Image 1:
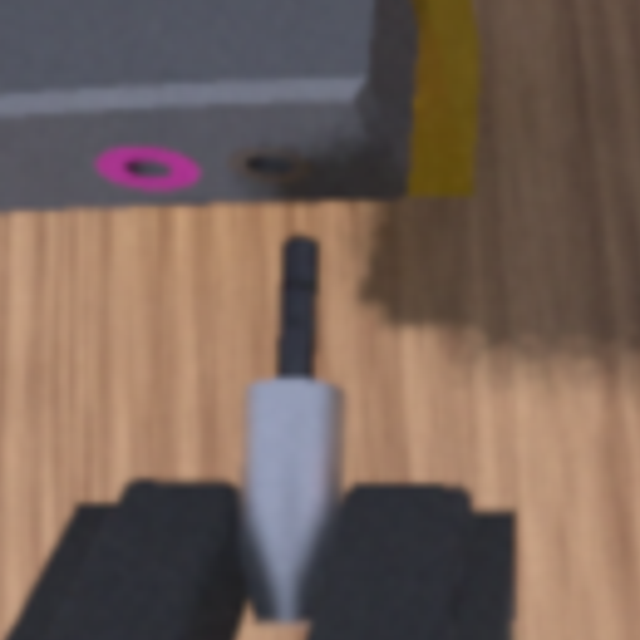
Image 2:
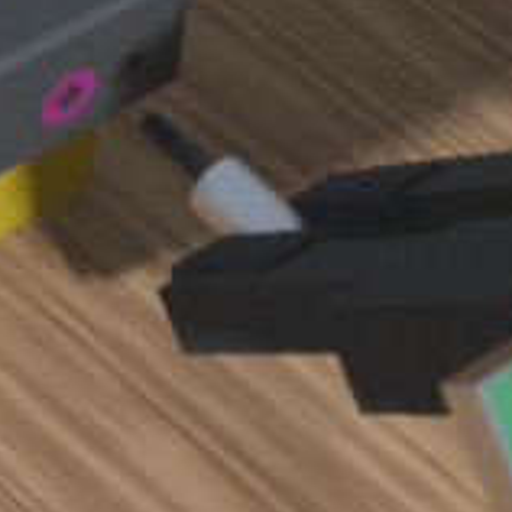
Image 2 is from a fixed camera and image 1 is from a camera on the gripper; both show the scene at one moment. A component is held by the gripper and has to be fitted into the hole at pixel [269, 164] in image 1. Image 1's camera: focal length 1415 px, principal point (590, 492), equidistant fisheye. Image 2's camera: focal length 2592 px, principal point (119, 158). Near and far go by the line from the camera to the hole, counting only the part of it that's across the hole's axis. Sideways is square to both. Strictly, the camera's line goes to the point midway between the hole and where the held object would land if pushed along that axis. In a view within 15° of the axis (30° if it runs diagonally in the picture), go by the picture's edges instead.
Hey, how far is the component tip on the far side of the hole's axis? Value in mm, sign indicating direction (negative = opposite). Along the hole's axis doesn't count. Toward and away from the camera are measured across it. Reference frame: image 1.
8.5
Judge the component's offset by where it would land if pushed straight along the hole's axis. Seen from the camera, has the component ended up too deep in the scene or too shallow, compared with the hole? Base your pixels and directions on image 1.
Too deep
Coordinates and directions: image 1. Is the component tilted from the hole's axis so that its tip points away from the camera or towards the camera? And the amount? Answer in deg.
towards, 1°
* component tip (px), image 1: (301, 239)
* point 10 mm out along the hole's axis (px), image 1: (259, 276)
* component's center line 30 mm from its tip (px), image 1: (290, 577)
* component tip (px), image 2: (147, 119)
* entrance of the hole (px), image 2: (132, 63)
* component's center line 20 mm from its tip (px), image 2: (245, 211)
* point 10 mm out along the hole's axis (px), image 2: (179, 108)
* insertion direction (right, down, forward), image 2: [-0.63, -0.62, 0.48]
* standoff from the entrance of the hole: 3.3 mm
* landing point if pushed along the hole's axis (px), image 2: (132, 104)
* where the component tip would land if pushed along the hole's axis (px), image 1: (304, 204)
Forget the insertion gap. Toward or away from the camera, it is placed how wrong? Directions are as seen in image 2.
Too far away from the camera
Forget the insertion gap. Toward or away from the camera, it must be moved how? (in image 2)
Toward the camera
